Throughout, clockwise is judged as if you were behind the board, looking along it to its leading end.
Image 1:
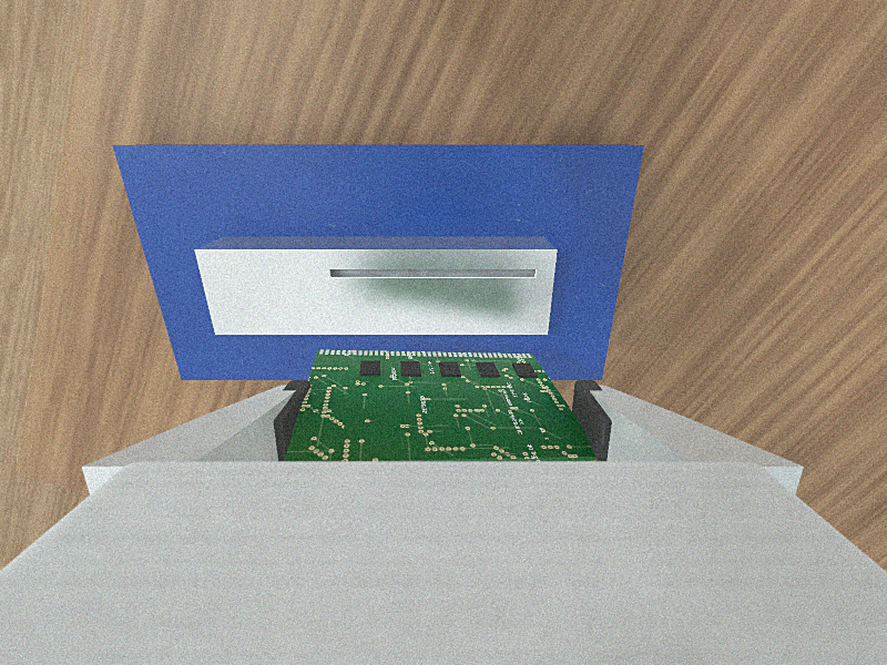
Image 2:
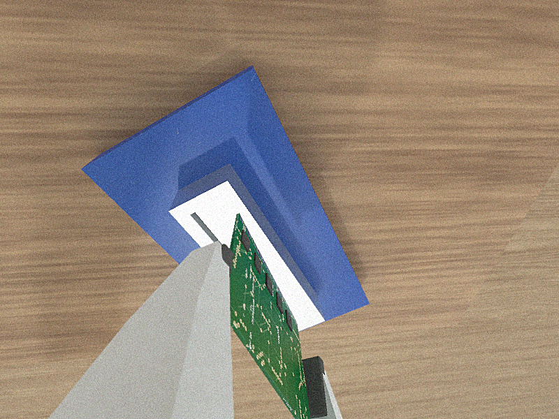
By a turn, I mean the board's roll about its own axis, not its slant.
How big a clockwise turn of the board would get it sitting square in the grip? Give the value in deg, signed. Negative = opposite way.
-5

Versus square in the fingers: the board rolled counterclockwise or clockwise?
Clockwise

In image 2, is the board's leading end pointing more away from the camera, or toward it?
Away
